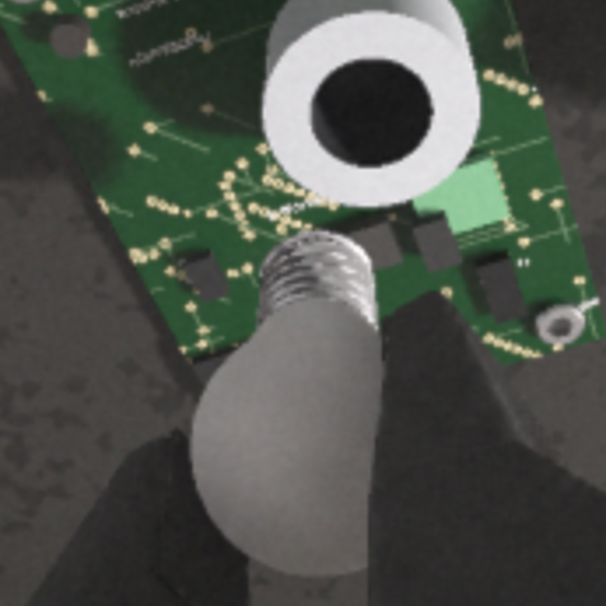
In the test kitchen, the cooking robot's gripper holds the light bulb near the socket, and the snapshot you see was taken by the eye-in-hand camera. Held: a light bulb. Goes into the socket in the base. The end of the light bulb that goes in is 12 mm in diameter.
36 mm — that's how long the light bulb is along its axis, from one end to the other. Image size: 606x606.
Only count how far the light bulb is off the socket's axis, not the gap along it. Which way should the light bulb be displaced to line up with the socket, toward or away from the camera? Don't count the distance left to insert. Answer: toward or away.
toward

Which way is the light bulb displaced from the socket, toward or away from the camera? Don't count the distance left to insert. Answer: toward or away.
away

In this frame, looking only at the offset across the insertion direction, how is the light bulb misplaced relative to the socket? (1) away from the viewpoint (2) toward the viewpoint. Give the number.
1

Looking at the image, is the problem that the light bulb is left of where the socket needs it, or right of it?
It's left of it.
